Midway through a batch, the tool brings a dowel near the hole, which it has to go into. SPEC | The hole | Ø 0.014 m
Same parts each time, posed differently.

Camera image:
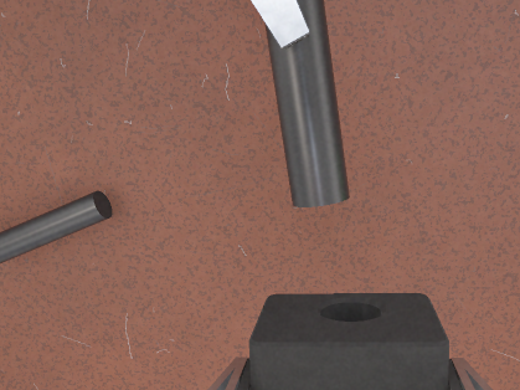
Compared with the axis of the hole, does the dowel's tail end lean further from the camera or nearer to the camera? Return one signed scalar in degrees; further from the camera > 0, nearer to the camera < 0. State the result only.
-1.7

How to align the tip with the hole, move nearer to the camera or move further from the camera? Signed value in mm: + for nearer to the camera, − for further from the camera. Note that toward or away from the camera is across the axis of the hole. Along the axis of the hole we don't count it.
3.8
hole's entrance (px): [350, 308]

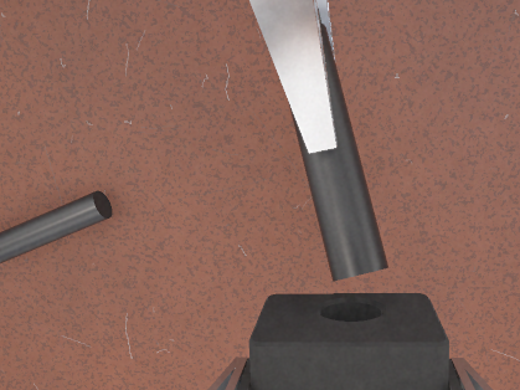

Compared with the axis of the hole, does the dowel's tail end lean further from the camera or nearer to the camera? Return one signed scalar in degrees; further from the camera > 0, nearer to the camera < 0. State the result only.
16.2

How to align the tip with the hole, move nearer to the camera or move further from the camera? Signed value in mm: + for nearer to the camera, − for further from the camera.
1.9
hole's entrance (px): [350, 308]

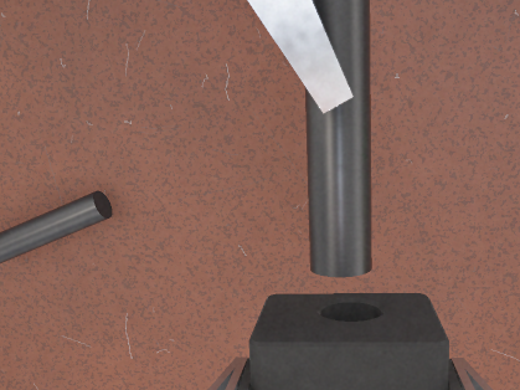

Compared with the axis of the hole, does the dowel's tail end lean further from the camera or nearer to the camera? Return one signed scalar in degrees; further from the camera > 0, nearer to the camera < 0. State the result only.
0.0

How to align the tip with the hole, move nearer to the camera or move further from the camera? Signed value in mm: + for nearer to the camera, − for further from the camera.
-6.7
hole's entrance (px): [350, 308]

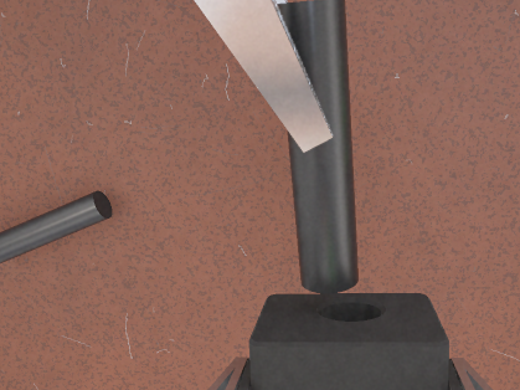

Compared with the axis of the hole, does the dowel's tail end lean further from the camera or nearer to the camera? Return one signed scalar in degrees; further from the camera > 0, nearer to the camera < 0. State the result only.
-10.1

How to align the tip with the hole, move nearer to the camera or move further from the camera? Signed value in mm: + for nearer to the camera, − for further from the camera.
0.1
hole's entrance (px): [350, 308]

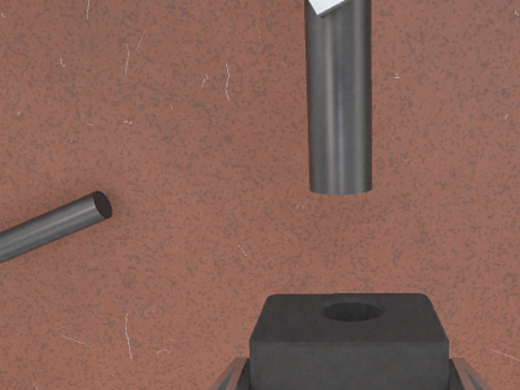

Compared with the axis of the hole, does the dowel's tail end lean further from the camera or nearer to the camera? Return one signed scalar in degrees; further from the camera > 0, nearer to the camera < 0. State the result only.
-2.7

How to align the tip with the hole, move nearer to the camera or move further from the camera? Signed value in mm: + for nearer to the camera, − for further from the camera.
-5.2
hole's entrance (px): [350, 308]

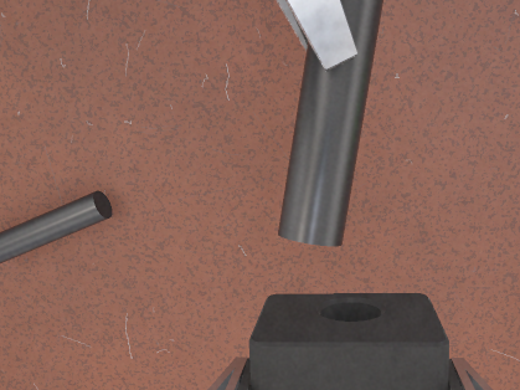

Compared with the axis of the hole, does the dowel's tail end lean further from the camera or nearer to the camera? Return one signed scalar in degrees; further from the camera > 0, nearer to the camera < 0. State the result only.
5.0

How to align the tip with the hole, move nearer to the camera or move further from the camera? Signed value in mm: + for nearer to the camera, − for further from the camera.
-12.0
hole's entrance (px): [350, 308]
